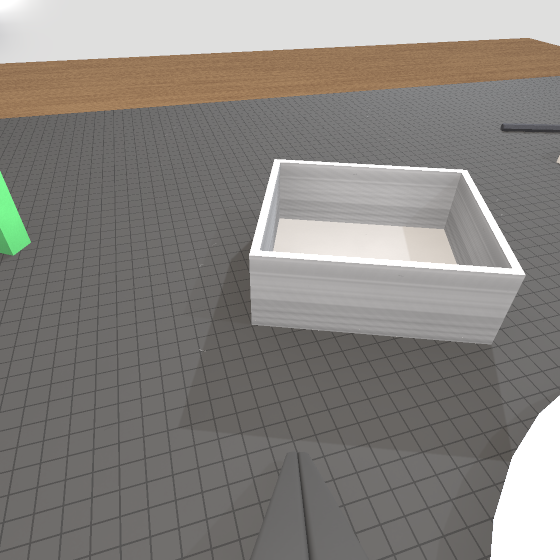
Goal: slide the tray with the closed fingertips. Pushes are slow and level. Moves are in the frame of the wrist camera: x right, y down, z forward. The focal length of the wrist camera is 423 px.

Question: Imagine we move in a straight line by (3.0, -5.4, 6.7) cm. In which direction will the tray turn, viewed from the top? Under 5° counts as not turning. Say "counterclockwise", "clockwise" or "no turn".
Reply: no turn

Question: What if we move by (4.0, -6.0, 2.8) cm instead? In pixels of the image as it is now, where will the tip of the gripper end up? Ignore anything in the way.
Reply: (389, 286)
